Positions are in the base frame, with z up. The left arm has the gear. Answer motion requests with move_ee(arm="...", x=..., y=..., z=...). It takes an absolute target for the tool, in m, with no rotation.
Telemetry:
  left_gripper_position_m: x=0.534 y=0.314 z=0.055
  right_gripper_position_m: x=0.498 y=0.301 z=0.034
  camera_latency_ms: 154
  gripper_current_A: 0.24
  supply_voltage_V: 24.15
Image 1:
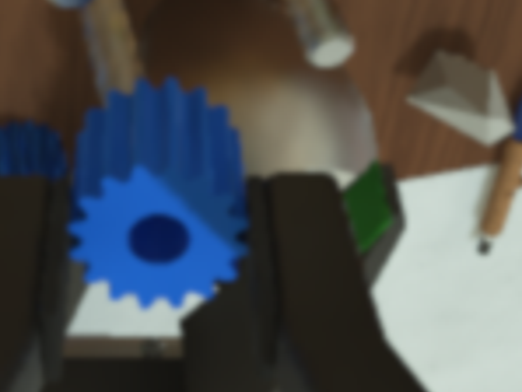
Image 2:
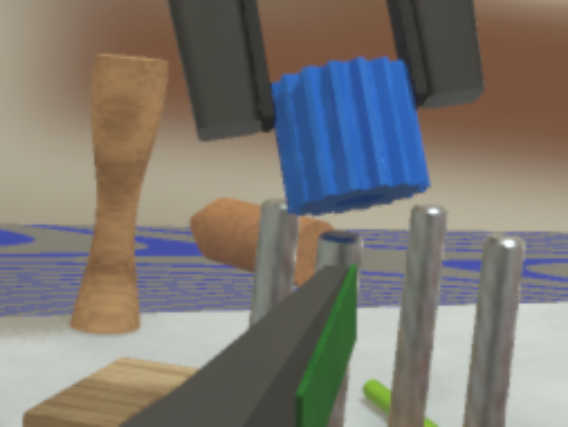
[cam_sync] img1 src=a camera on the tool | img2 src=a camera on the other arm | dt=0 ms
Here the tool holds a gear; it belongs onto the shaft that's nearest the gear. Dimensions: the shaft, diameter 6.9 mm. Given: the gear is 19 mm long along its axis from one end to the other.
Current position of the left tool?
x=0.534 y=0.314 z=0.055
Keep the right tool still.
move_ee(arm="right", x=0.498, y=0.301, z=0.034)
